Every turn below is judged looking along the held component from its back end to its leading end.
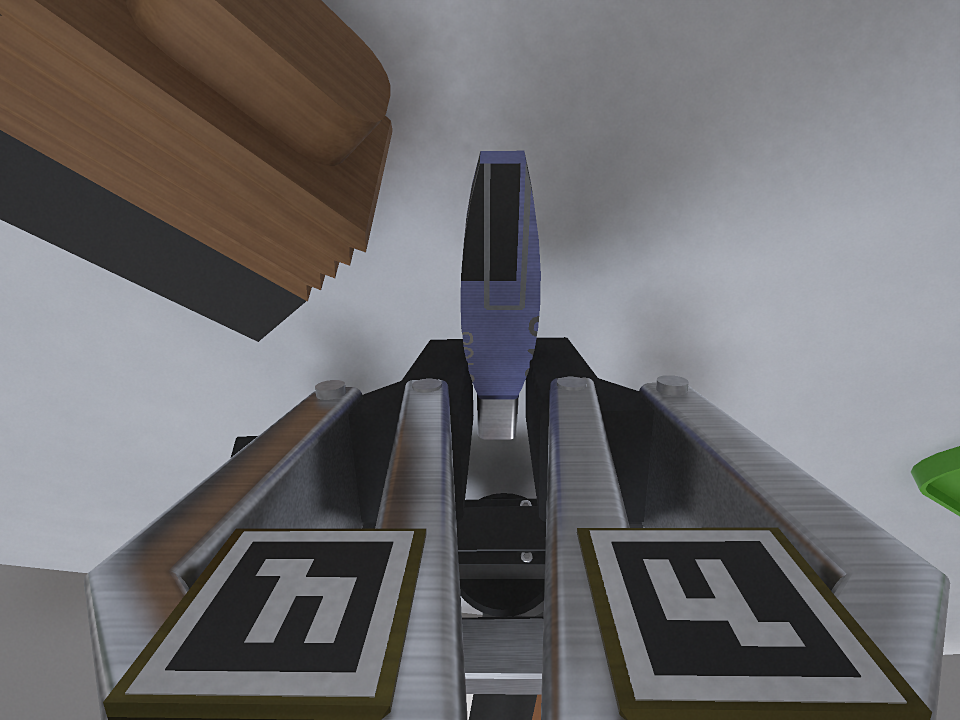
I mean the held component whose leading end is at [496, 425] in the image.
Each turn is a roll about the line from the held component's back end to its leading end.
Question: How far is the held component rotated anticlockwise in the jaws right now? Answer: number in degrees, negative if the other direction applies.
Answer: 0
